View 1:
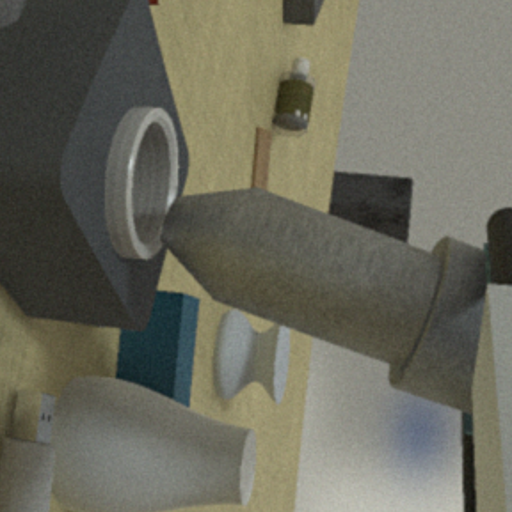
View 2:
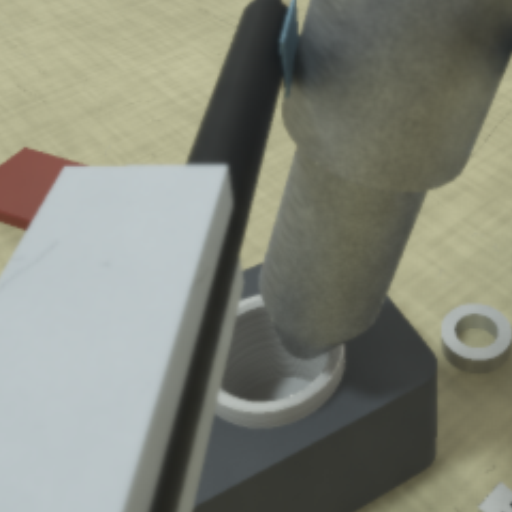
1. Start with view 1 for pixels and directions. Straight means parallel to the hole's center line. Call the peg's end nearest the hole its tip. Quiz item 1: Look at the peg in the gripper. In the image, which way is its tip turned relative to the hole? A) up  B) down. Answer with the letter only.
A
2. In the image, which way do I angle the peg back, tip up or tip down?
Tip down
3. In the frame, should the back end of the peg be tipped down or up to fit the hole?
up
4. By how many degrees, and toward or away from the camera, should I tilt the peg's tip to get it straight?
7.2 degrees, away from the camera.
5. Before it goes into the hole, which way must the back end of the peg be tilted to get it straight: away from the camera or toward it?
The back end must be tilted 7.2° toward the camera.
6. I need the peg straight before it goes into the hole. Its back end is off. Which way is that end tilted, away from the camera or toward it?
Away from the camera.
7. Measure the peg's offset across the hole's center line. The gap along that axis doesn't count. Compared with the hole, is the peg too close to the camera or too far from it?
Too far
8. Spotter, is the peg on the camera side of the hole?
No
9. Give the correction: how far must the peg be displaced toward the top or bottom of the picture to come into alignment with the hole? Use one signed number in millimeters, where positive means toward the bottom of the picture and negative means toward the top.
-7 mm
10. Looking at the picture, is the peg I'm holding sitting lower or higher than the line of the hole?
lower
